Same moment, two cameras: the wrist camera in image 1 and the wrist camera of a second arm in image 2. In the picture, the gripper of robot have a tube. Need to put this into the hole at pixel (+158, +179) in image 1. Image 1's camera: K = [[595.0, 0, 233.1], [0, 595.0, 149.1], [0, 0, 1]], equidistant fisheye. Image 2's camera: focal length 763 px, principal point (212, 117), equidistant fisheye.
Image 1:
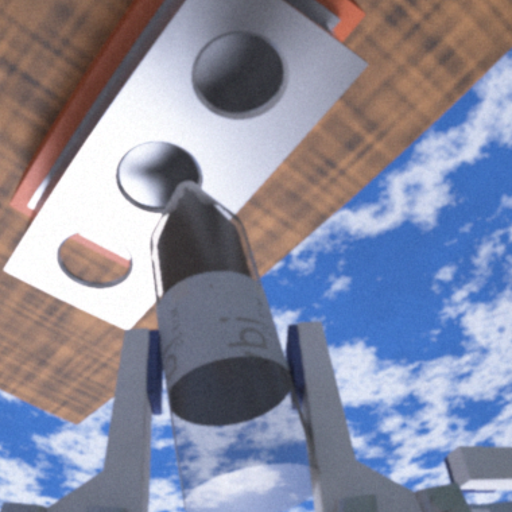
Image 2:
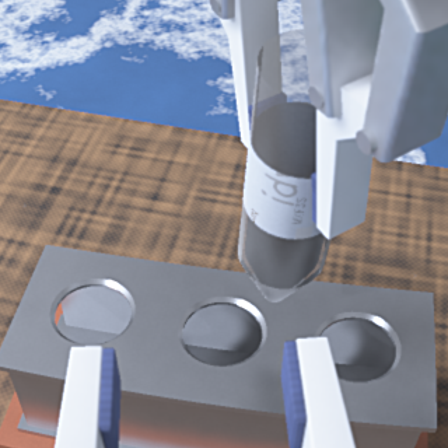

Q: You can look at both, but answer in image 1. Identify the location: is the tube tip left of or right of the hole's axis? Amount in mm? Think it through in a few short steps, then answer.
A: Leading end at (187, 189), hole at (158, 179)
Gap along the axis ≈ 23.0 mm
Pushed straight in, it lands at (188, 147)
Its miss has a component of 27.3 px right
Scale that way ≈ 3.18 px/mm
Offset = 27.3 / 3.18 = 8.6 mm
So: right, 8.6 mm
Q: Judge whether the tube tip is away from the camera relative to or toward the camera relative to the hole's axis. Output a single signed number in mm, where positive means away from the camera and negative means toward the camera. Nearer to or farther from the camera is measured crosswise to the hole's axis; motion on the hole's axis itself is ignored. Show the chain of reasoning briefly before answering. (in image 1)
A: Image 1: leading end at (187, 189), hole at (158, 179)
Image 2: leading end at (274, 293), hole at (222, 330)
Let g be the gap along the axis, d the offset away from image 1's camera, and s the offset to the right in image 1
s ≈ 8.6 mm
In image 1 it looks 2.1 mm out along the axis: 0.56 g + 0.83 d - 0.03 s = 2.1
In image 2 it looks 11.2 mm out along the axis: 0.6 g - 0.29 d - 0.74 s = 11.2
Solving: g = 23.1 mm, d = -12.8 mm
So: -12.8
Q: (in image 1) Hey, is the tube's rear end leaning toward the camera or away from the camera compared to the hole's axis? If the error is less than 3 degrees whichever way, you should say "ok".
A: ok
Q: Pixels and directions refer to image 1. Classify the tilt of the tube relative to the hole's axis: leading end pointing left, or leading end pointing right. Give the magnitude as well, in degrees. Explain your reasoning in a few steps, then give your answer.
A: Leading end at (187, 189)
50 mm back along its center line: (216, 329)
If it were straight, that would be at (182, 326)
The difference has a component of 33.8 px right
At about 4.73 px/mm, that's 33.8 / 4.73 = 7.1 mm
Its rear end leans asin(7.1 / 50) = 8° that way, so its leading end points left
So: left, 8 degrees
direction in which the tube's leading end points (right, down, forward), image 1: [-0.18, -0.54, 0.82]
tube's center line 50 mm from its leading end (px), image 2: (294, 186)
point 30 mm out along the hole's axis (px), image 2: (223, 268)
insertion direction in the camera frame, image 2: [0.00, 0.80, 0.60]
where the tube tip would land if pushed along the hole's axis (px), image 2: (269, 339)
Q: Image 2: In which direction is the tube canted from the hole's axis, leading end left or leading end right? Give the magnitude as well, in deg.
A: left, 2 degrees
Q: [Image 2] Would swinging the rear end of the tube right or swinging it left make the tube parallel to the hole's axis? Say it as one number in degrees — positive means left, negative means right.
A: 2
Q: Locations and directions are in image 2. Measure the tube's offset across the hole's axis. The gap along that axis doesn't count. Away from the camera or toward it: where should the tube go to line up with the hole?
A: Away from it
